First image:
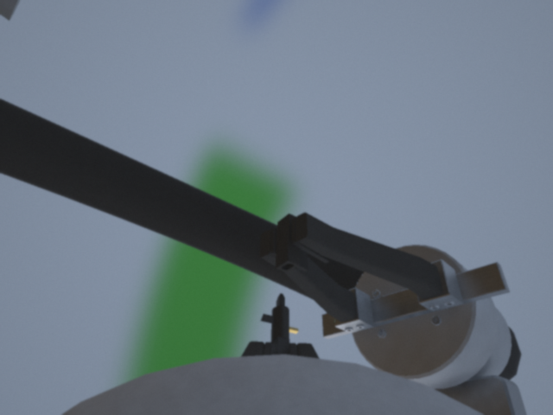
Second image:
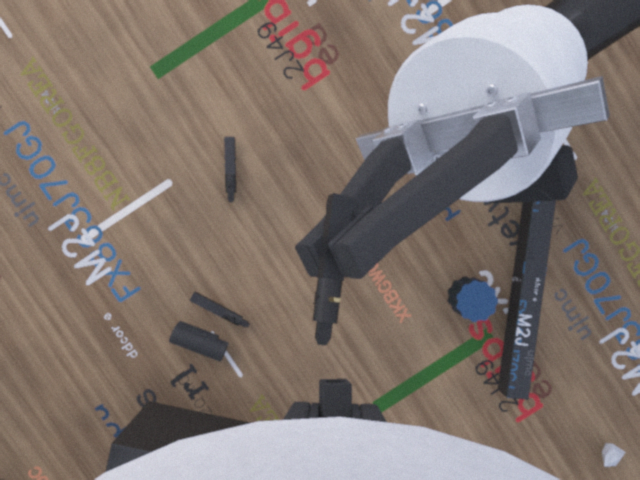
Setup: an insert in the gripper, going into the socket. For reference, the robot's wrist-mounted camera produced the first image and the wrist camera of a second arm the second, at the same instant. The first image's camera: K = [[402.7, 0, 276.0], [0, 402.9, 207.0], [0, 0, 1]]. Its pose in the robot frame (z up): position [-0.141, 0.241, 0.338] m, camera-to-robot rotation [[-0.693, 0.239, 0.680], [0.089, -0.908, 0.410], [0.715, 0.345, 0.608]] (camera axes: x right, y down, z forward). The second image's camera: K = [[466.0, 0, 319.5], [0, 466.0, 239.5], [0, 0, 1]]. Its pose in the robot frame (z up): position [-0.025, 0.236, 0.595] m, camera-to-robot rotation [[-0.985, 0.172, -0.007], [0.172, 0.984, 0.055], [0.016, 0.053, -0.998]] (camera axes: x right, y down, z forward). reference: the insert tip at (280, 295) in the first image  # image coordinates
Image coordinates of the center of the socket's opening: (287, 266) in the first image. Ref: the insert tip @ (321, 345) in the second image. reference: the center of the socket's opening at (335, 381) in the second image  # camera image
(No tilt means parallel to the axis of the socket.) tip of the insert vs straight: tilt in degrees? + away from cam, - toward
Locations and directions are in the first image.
+8°
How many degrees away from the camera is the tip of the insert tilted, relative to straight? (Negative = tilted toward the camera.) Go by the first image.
8°
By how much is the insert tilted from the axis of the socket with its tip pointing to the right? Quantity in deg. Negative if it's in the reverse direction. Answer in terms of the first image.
-1
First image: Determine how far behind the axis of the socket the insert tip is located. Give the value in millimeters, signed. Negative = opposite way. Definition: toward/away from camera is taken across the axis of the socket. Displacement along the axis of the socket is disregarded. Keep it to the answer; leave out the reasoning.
3.7
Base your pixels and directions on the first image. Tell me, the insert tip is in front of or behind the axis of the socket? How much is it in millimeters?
3.7 mm behind
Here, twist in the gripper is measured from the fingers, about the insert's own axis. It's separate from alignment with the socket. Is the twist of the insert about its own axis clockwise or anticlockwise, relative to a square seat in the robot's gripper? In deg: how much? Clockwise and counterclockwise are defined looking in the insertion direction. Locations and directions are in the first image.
23 degrees clockwise
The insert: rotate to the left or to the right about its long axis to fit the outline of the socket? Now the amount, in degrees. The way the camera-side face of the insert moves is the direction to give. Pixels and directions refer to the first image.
12 degrees right
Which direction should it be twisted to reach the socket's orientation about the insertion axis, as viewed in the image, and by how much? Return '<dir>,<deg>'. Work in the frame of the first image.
clockwise,12
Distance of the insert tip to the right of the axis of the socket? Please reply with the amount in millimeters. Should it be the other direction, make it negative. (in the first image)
-2.5
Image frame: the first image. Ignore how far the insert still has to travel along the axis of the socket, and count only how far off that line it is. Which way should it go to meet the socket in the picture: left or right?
Right
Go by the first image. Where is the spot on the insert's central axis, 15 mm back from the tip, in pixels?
(280, 328)
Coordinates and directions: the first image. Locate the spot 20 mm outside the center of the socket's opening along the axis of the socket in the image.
(286, 312)
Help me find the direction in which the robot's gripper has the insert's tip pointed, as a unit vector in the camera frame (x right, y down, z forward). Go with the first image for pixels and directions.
[0.02, -0.71, 0.70]
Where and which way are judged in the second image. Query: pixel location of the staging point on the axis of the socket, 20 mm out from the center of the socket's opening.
(336, 316)
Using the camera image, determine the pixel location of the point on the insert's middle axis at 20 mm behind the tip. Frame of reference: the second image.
(330, 281)
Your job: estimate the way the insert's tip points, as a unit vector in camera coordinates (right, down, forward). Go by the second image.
[-0.13, 0.98, -0.15]
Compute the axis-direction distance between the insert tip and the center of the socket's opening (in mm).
11.1
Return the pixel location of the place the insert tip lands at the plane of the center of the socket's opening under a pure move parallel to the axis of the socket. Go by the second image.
(321, 381)
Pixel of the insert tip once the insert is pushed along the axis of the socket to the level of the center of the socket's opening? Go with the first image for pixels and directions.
(281, 270)
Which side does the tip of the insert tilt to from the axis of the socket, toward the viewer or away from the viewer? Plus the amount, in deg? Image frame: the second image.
5 degrees toward
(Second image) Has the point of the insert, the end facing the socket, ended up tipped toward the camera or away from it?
Toward the camera
